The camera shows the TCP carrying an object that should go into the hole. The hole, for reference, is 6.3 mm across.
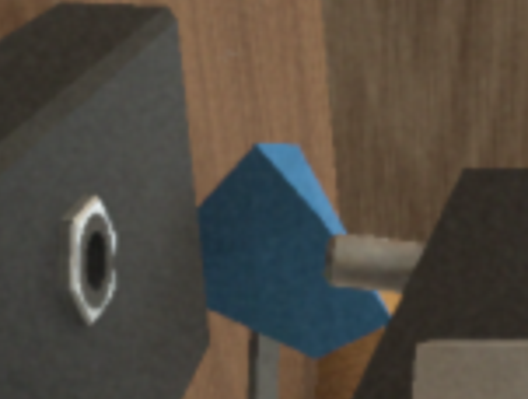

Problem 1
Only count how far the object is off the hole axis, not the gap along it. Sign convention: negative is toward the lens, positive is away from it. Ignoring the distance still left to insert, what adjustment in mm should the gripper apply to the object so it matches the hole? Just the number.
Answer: -2.0
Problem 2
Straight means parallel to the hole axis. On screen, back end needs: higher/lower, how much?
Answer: Higher, 5°
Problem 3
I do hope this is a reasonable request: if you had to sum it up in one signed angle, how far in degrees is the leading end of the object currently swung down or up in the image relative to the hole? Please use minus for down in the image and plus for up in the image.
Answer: +5°
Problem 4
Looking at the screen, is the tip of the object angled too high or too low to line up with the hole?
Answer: Too high
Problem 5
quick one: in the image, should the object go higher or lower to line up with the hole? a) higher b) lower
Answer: b
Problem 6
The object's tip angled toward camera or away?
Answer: toward
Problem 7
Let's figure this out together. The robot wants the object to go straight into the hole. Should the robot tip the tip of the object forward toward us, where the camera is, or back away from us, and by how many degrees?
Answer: Back away from us, 6 degrees.
